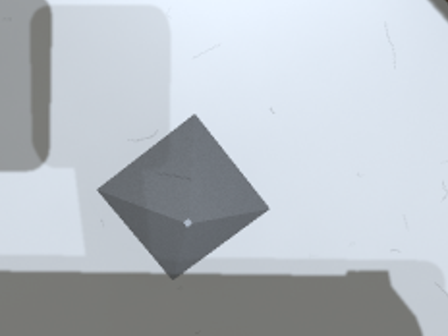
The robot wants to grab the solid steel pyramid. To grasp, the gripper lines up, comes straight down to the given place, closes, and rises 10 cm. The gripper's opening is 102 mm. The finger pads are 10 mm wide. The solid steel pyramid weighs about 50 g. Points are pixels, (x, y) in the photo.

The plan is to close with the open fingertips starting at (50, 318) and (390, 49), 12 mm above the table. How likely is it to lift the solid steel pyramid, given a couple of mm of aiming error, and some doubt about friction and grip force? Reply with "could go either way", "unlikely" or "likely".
could go either way
